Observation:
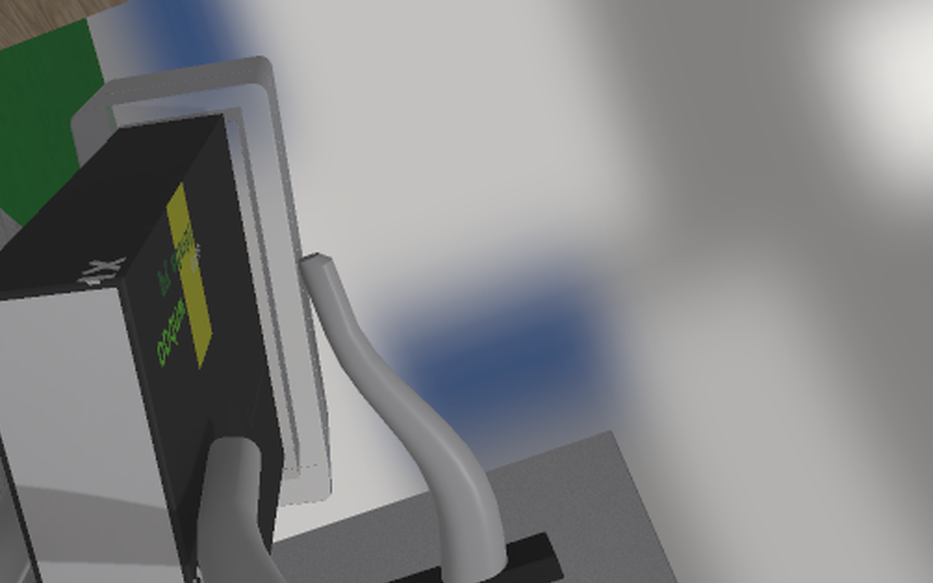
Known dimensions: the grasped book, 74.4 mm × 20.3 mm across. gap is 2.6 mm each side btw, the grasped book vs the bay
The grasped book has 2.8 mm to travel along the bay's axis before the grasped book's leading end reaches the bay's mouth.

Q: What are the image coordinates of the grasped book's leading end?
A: [206, 300]

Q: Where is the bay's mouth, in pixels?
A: [208, 319]

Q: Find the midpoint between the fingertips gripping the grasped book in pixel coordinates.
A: [136, 462]

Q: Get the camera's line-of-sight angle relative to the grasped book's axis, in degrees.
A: 25

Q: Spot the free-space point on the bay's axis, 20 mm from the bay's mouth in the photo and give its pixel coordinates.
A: [199, 361]

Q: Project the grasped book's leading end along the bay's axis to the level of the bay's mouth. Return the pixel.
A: [207, 295]

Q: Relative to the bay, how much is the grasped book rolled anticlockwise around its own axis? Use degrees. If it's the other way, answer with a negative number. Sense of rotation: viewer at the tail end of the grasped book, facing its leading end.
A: 0

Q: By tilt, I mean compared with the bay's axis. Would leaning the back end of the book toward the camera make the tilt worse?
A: No

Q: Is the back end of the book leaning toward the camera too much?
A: No

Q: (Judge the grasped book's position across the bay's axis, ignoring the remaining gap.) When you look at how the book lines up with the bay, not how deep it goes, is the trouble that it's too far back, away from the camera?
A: No

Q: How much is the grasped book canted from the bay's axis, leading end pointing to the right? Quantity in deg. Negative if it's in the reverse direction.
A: 3

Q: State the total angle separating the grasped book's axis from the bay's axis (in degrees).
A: 4

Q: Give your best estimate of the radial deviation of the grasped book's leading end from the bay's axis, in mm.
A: 5.3
